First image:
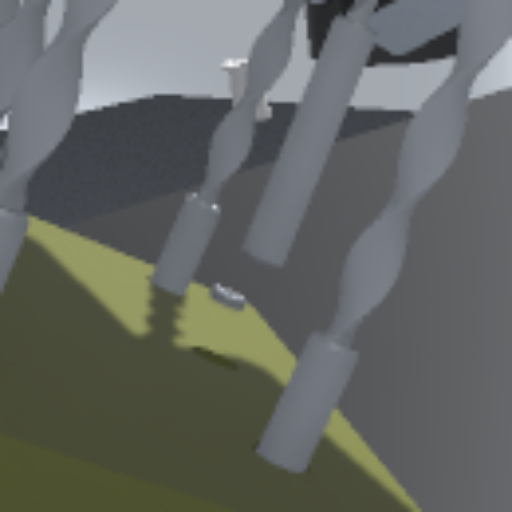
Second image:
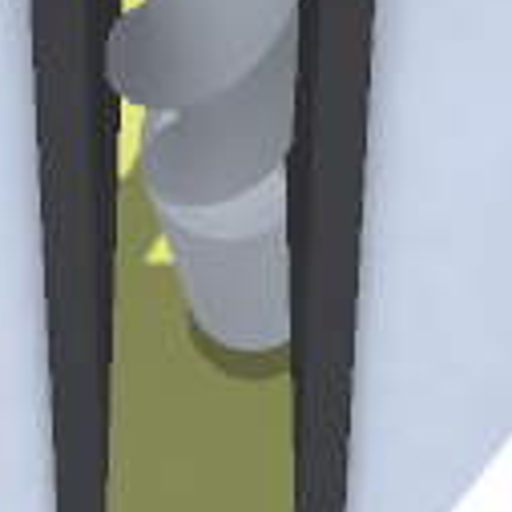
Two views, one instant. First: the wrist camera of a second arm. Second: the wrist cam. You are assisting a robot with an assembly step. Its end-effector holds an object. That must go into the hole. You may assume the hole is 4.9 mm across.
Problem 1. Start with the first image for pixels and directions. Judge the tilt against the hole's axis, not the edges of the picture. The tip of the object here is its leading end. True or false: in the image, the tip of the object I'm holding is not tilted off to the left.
True
